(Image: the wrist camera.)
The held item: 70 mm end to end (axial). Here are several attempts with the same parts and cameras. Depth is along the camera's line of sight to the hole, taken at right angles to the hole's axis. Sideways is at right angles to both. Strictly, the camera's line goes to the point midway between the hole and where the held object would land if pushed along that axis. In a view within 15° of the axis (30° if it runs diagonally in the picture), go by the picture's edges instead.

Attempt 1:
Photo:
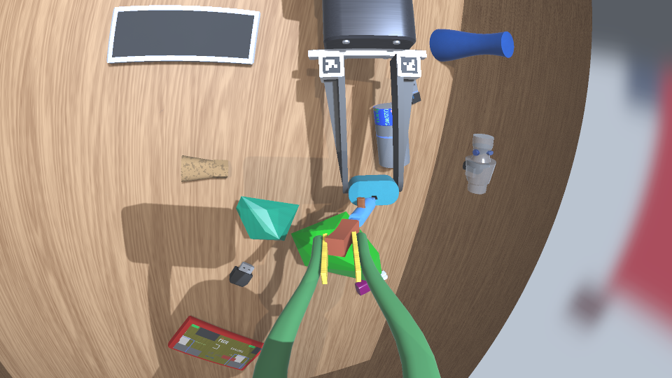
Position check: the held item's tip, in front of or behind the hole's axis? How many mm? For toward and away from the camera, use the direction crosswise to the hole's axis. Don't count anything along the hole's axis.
0.9 mm in front
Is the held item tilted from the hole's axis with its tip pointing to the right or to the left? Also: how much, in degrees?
20.9 deg right
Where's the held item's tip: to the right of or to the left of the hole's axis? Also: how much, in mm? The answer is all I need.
1.3 mm left
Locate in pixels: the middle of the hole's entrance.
[374, 197]
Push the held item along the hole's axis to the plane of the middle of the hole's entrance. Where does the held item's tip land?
[371, 197]

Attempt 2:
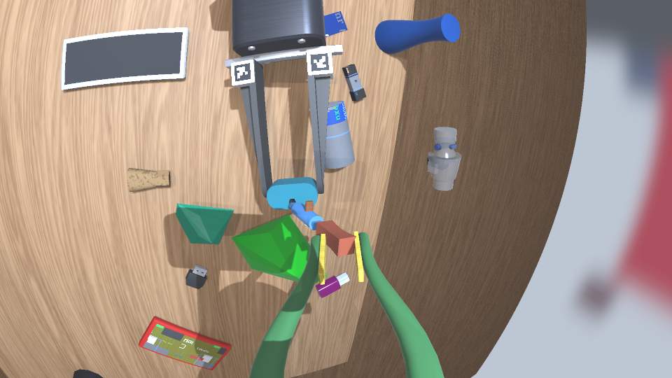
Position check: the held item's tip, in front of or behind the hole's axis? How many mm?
0.6 mm behind
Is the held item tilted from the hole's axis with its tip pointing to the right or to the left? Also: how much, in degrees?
27.4 deg left
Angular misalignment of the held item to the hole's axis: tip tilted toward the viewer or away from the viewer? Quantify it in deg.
14.4 deg away
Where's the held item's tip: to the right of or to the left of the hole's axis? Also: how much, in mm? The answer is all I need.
0.9 mm right
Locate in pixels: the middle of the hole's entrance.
[292, 200]
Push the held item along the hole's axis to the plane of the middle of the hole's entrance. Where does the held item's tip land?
[293, 202]

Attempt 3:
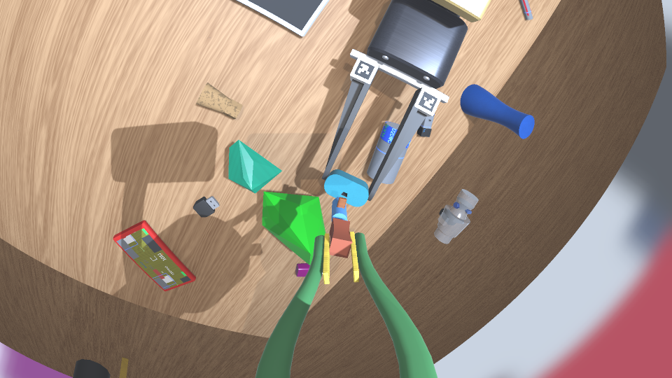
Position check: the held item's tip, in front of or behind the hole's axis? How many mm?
3.3 mm in front
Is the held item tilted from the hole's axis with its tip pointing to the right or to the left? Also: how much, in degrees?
6.1 deg left
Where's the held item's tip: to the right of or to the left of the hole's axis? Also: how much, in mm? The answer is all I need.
3.4 mm left
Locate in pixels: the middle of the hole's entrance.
[344, 194]
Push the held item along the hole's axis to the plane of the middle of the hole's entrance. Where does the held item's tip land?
[341, 189]

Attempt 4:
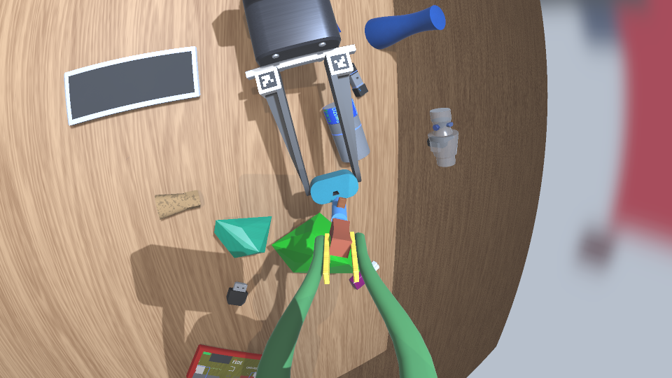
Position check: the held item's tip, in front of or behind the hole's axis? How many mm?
1.0 mm behind
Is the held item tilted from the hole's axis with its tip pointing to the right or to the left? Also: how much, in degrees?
6.6 deg right
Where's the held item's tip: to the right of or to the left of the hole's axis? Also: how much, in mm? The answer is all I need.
0.7 mm right
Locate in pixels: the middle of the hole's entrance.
[335, 193]
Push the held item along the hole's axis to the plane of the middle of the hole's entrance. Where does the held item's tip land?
[337, 194]
